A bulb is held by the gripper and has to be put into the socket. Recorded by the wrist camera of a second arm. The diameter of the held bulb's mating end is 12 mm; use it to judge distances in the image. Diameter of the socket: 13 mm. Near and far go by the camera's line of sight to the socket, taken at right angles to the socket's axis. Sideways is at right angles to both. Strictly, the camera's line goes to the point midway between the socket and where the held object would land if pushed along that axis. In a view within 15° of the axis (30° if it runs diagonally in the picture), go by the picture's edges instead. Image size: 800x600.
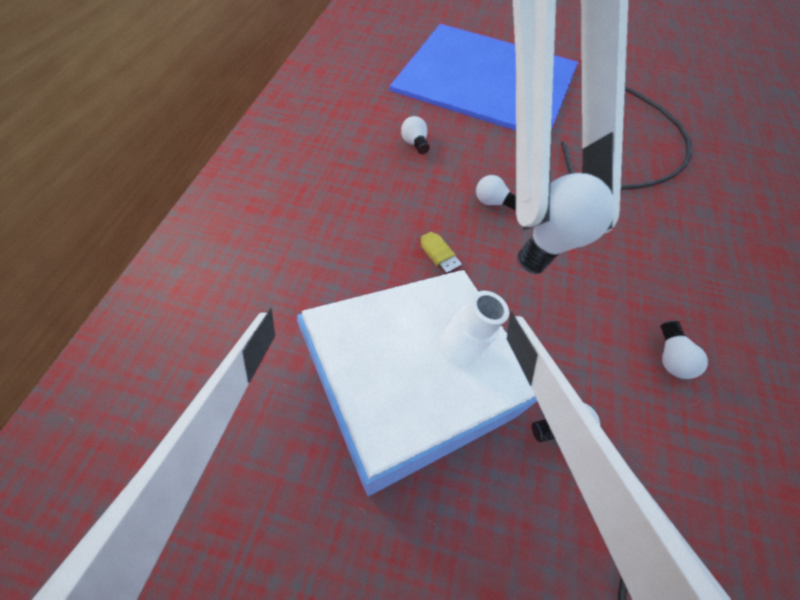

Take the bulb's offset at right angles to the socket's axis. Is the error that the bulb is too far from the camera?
Yes
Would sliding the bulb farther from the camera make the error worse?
Yes
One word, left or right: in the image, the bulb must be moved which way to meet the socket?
left
